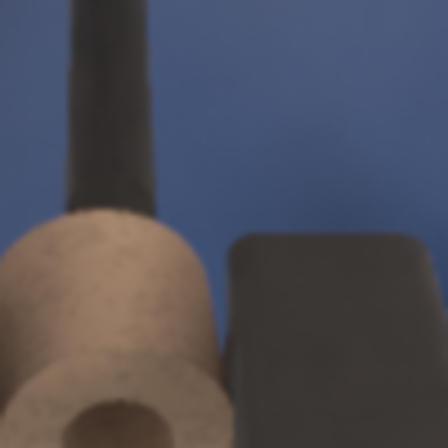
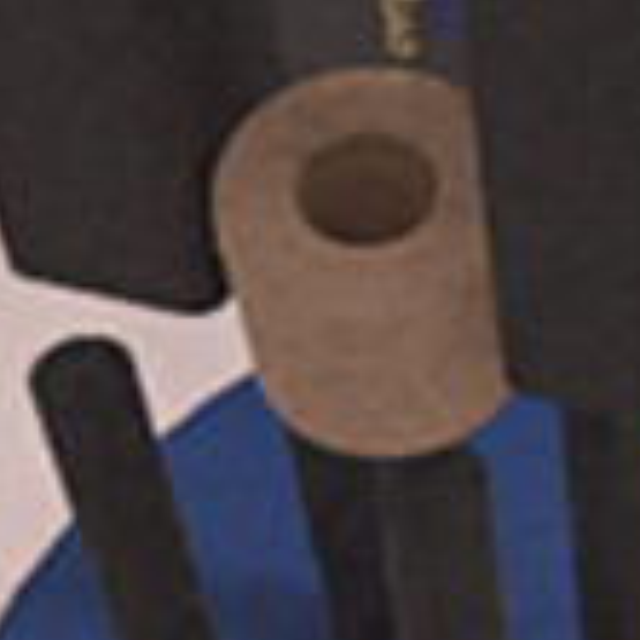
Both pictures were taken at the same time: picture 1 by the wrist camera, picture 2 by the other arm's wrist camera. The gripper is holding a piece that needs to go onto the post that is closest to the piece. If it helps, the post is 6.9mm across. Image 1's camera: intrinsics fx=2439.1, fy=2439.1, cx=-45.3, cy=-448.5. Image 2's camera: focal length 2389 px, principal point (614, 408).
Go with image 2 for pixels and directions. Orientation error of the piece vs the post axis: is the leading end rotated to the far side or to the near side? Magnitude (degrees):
10.2 deg to the far side
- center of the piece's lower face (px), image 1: (97, 301)
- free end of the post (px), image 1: (111, 227)
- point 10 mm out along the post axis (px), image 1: (112, 298)
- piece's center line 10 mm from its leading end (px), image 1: (110, 402)
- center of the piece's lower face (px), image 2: (391, 337)
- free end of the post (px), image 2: (428, 462)
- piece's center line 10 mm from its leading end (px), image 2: (374, 233)
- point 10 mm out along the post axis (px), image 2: (409, 347)
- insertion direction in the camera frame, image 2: [0.04, 0.66, 0.75]
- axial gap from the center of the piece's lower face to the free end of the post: 10 mm
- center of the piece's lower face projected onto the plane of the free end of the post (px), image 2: (412, 457)
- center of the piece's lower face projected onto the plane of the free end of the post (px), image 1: (96, 226)
